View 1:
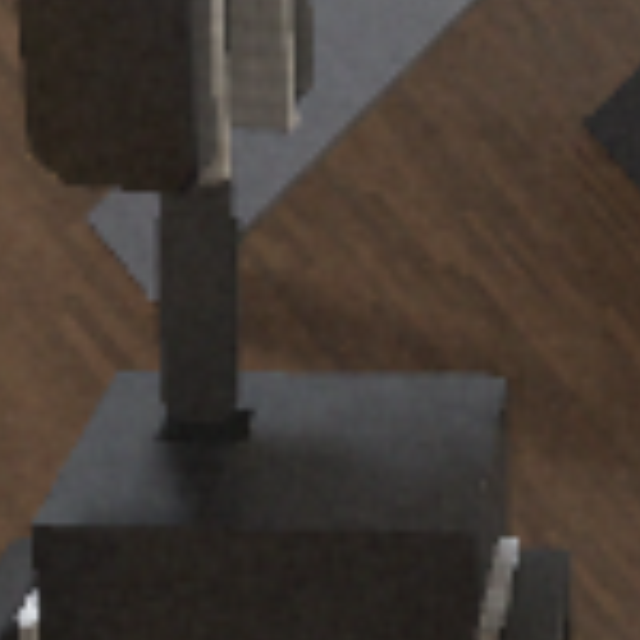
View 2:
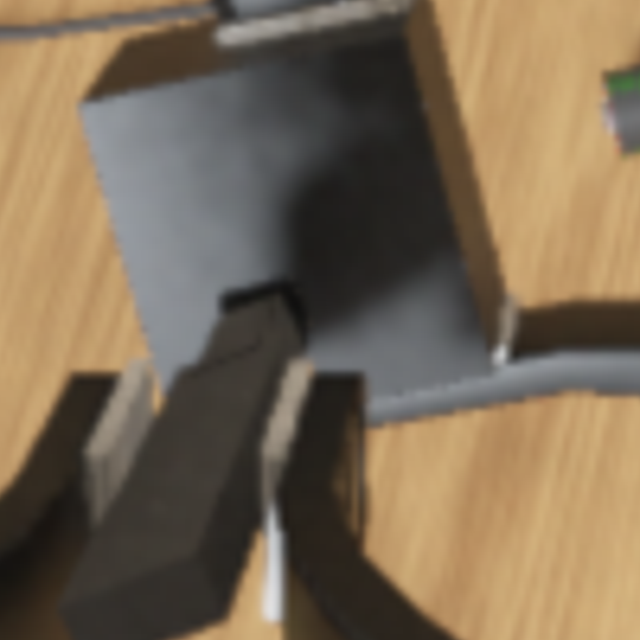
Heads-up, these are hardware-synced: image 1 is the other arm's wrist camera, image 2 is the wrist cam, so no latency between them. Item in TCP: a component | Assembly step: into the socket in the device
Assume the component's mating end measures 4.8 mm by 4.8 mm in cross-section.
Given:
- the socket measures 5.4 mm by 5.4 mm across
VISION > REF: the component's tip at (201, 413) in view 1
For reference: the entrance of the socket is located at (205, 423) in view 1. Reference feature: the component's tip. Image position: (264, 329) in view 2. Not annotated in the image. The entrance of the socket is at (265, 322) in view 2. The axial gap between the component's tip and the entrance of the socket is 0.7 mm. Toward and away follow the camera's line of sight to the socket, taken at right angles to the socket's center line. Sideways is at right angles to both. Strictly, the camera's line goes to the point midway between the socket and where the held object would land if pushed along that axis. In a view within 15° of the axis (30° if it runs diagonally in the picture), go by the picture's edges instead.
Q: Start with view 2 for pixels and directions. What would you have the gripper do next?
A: Twist the component 10 degrees clockwise, as seen from its rear end. Then guide it straight in.

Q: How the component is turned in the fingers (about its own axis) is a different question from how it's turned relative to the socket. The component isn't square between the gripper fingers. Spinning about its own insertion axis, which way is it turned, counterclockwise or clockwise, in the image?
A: counterclockwise

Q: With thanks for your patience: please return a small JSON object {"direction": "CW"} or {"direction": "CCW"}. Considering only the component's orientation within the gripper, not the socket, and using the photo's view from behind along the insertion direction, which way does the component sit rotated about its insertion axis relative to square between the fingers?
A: {"direction": "CCW"}
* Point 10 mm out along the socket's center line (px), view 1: (196, 269)
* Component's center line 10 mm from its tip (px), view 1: (198, 258)
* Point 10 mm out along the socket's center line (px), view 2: (244, 378)
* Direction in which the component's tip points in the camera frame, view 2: [0.03, -0.21, 0.98]
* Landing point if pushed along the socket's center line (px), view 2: (266, 325)
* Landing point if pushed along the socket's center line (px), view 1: (201, 423)
